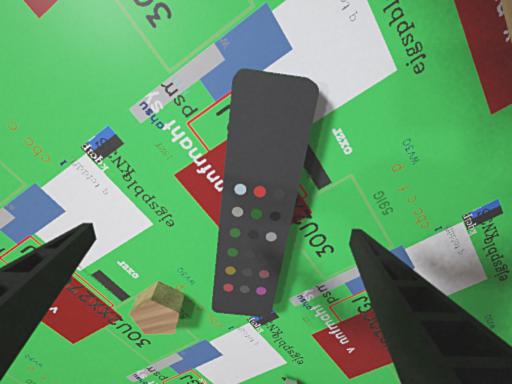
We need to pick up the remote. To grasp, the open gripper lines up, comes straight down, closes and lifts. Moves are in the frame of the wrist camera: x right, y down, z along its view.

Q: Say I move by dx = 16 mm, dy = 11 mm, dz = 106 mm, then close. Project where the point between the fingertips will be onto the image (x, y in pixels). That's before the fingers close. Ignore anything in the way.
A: (263, 228)

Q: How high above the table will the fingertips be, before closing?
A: 8 mm

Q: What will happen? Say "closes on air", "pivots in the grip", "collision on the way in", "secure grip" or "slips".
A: secure grip

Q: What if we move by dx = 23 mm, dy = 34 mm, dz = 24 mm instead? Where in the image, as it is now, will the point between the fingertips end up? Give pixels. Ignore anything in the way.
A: (282, 305)

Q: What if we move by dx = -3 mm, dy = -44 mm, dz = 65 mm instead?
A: (230, 140)

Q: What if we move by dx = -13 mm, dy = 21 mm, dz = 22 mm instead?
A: (198, 276)

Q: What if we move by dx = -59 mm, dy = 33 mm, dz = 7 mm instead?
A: (63, 320)
